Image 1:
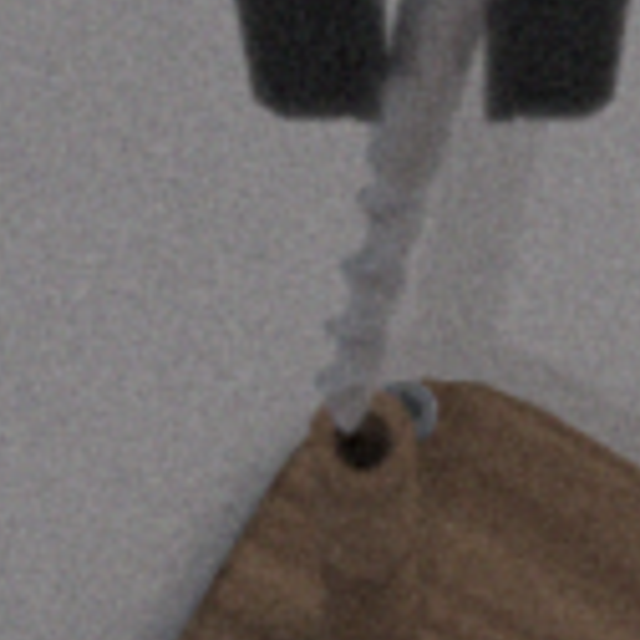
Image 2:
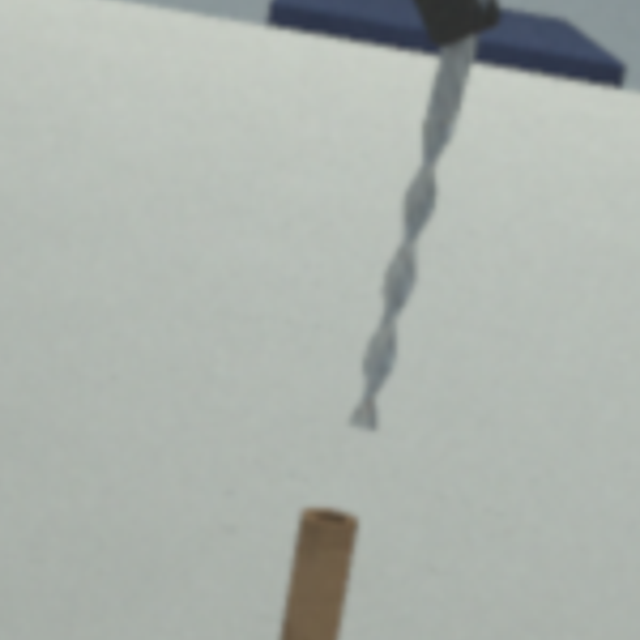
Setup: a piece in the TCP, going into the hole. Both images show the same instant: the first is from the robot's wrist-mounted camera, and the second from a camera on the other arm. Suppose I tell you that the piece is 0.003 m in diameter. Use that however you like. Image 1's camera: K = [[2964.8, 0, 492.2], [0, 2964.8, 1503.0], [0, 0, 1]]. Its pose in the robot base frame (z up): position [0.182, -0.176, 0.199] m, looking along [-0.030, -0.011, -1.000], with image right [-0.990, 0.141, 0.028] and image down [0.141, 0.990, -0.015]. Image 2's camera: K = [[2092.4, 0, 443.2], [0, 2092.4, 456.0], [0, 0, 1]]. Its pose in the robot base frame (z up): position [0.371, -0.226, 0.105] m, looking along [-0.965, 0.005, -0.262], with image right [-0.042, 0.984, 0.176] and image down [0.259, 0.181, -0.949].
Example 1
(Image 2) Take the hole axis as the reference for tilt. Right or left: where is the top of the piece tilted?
right
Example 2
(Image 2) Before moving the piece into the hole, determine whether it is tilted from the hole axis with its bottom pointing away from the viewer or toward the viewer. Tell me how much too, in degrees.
5 degrees toward
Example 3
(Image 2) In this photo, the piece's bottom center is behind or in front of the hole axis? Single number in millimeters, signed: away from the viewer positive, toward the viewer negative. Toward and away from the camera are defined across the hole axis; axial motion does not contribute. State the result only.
-1.3
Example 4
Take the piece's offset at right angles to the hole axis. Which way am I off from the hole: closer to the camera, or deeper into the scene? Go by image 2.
Closer to the camera.
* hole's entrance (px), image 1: [362, 440]
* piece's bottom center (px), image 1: [339, 401]
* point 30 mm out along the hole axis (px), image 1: [351, 178]
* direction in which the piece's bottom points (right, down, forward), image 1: [-0.14, -0.04, 0.99]
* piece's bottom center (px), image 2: [361, 427]
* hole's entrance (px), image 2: [330, 516]
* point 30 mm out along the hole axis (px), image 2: [381, 216]
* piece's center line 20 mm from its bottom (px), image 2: [413, 224]
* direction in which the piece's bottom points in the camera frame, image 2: [-0.25, 0.95, 0.16]
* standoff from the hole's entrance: 9.8 mm
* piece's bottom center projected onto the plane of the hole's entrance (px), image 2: [345, 523]
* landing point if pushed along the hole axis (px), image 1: [343, 473]
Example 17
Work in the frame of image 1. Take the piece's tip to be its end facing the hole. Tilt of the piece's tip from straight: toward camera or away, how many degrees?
Away, 4°
